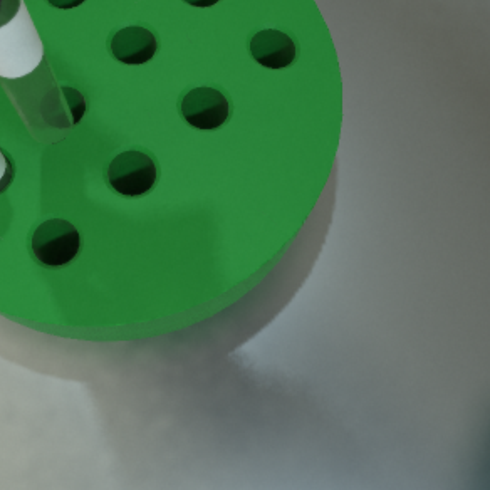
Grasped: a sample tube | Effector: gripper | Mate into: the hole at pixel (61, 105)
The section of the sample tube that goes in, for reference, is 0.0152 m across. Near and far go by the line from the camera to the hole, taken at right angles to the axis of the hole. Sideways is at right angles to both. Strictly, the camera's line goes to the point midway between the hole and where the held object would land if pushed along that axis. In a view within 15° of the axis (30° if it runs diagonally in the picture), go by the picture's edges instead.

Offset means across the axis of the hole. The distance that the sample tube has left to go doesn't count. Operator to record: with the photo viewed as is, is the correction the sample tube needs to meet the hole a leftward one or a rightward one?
Rightward
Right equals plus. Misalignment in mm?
-6 mm
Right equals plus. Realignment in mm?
6 mm
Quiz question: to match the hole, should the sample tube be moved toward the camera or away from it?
Away from it
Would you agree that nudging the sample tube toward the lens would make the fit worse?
Yes
